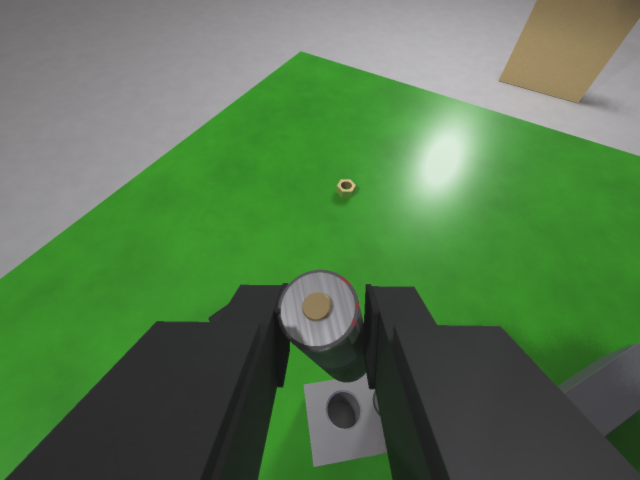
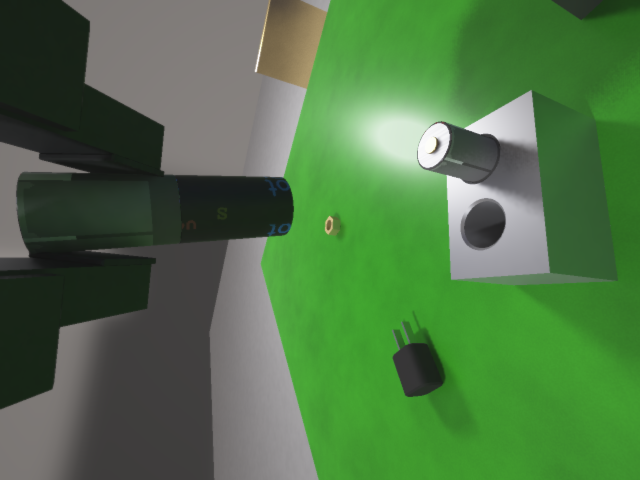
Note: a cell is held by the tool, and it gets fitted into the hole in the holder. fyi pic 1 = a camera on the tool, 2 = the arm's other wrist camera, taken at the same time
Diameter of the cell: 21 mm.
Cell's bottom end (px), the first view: (346, 356)
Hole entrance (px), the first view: (343, 409)
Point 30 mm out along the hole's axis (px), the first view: (348, 401)
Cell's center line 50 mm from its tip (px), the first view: (329, 327)
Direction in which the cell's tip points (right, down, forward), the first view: [0.17, 0.48, 0.86]
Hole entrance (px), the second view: (481, 224)
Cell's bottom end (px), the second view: (282, 206)
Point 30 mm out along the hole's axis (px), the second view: (430, 214)
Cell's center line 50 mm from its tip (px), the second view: (120, 211)
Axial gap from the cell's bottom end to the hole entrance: 91.1 mm
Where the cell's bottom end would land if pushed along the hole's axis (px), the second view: (465, 236)
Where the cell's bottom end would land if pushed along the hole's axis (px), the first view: (335, 395)
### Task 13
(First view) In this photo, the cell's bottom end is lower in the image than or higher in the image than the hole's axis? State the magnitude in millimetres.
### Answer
Higher, 8.4 mm
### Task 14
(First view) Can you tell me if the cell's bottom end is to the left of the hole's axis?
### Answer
Yes
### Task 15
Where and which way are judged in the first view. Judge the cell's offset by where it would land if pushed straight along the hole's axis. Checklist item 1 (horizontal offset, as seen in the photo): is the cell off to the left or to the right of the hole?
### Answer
Left
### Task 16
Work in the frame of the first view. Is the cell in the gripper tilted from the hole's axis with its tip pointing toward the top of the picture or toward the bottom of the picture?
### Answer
Up
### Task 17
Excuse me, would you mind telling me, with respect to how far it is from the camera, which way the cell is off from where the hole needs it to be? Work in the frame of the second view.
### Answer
Too far from the camera
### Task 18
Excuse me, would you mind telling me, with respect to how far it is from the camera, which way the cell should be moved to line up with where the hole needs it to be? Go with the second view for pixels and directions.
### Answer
Nearer the camera
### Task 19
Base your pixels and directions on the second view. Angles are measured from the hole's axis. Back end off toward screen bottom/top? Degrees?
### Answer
Toward screen bottom, 10°
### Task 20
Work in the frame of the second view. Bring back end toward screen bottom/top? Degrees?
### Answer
Toward screen top, 10°
